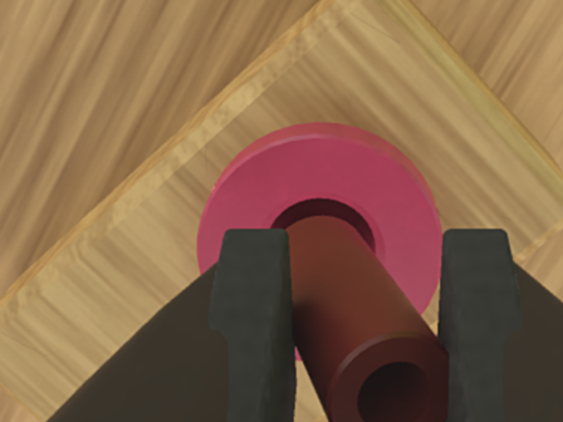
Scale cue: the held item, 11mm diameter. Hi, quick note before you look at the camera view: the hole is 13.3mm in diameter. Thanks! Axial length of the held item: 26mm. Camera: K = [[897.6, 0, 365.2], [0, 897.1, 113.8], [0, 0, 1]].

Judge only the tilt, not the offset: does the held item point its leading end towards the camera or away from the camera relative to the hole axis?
Away
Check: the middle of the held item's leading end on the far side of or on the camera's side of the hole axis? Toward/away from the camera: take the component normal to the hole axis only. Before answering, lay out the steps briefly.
Leading end at x=317, y=264, hole at x=320, y=253
Gap along the axis ≈ 11.2 mm
Pushed straight in, it lands at x=322, y=225
Its miss has a component of 28.9 px towards the camera
Scale that way ≈ 7.88 px/mm
Offset = 28.9 / 7.88 = 3.7 mm
Answer: Camera's side
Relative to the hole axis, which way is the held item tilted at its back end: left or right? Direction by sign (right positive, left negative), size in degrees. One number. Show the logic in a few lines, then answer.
Leading end at x=317, y=264
20 mm back along its center line: x=372, y=358
If it were straight, that would be at x=304, y=363
The difference has a component of 66.3 px right
At about 11.83 px/mm, that's 66.3 / 11.83 = 5.6 mm
Its back end leans asin(5.6 / 20) = 16° that way, so its leading end points left
Answer: 16
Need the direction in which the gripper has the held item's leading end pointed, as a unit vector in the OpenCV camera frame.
[-0.28, -0.24, 0.93]
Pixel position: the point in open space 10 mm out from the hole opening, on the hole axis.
x=315, y=291
